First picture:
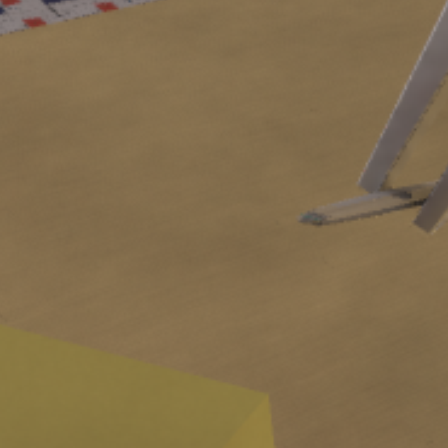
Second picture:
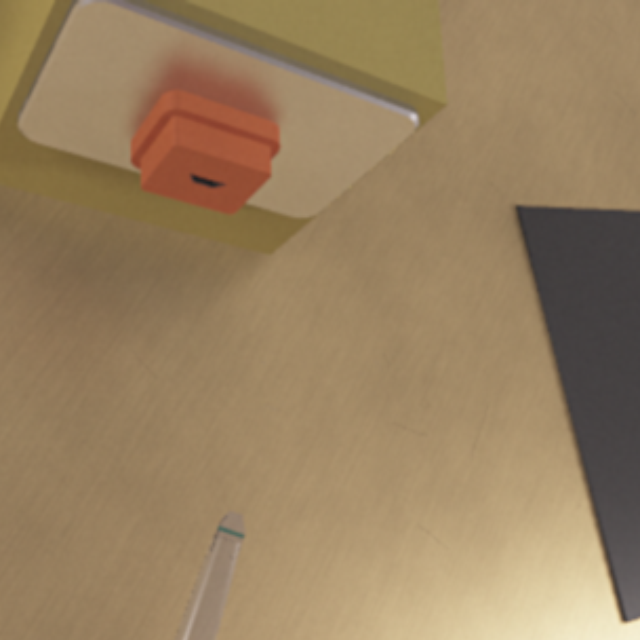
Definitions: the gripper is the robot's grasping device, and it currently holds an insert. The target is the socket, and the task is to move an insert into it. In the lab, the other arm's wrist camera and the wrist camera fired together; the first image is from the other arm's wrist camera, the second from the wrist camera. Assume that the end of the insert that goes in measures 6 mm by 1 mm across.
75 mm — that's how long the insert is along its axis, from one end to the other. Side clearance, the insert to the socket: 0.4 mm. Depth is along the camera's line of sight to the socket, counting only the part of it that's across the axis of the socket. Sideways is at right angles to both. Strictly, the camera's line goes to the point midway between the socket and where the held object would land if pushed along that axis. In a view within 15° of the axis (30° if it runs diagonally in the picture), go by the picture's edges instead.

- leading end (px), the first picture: (300, 221)
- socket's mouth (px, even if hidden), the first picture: (139, 414)
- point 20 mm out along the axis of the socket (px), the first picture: (195, 357)
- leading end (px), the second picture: (235, 512)
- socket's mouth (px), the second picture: (205, 182)
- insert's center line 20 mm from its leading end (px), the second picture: (202, 616)
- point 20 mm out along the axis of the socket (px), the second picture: (208, 274)
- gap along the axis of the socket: 69.4 mm
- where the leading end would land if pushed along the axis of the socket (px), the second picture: (224, 169)
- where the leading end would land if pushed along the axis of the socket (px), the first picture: (130, 392)
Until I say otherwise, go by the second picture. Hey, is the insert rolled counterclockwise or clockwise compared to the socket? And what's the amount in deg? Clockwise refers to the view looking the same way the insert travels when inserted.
Hard to tell from this view: probably between 10° clockwise and 18° counterclockwise. A closer look or another angle would help.
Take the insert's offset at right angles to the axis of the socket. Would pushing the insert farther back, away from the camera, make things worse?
No
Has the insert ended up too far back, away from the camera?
No
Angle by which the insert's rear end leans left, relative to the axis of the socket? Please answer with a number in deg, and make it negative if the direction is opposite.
19
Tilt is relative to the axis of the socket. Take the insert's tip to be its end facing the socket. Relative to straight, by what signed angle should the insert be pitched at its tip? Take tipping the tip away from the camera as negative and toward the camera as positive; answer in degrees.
-9°
